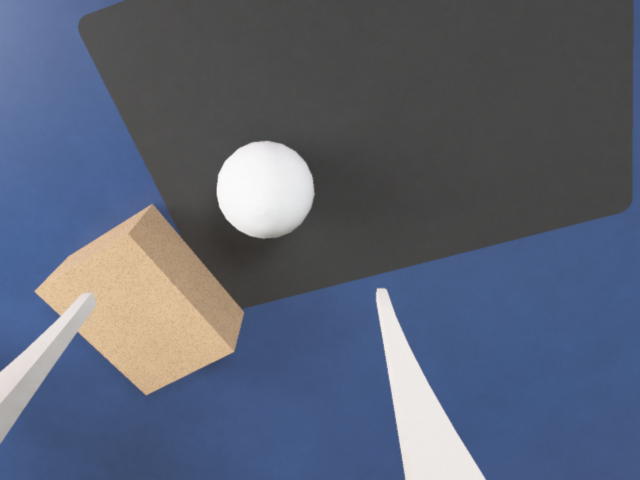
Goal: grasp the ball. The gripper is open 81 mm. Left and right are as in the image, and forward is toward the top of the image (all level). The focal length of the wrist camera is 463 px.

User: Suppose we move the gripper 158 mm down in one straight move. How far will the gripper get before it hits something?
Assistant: All the way

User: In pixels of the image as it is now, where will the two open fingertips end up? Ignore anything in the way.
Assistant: [211, 142] and [349, 140]

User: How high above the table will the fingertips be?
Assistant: 12 mm
